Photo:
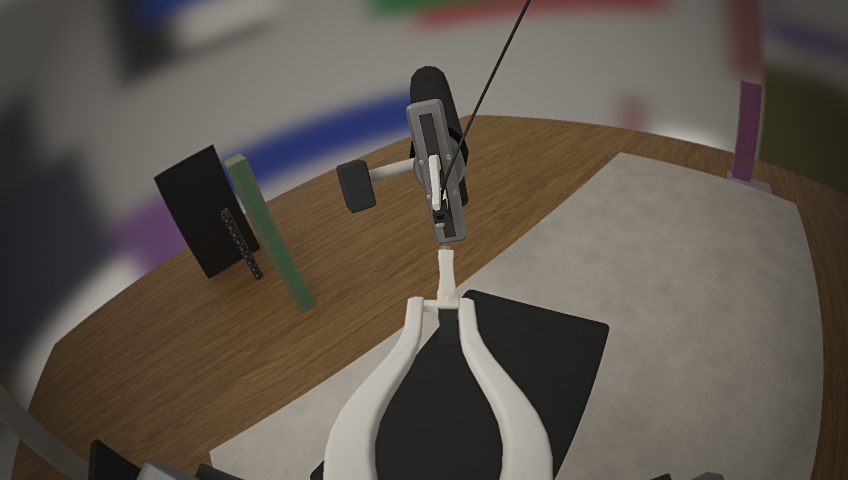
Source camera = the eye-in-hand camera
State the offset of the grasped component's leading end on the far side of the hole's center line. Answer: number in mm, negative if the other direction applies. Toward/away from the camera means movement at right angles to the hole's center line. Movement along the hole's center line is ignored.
-1
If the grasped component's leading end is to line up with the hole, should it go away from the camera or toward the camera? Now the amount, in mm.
Away, 1 mm
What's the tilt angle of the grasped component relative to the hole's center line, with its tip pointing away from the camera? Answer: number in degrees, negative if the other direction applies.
0
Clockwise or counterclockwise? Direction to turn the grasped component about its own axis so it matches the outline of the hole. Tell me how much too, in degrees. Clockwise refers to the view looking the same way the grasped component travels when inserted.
Can't tell exactly from this view: probably between 16° clockwise and 20° counterclockwise. I'd look again from closer, or from another side.
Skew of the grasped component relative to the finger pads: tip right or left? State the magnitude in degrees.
0°
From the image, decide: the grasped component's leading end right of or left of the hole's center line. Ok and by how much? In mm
Right, 3 mm
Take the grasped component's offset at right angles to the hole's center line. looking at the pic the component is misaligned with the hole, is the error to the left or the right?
to the right
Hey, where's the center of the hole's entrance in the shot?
(440, 217)
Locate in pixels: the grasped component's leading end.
(445, 247)
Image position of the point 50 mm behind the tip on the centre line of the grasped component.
(447, 310)
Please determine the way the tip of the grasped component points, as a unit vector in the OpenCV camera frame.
[0.04, -0.47, 0.88]
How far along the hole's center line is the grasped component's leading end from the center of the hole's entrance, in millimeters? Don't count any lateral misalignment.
39 mm
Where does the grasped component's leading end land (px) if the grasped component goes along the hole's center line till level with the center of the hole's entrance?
(444, 216)
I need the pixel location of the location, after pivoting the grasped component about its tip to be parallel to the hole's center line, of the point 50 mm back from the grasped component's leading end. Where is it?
(447, 310)
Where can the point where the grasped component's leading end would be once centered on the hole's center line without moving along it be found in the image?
(440, 248)
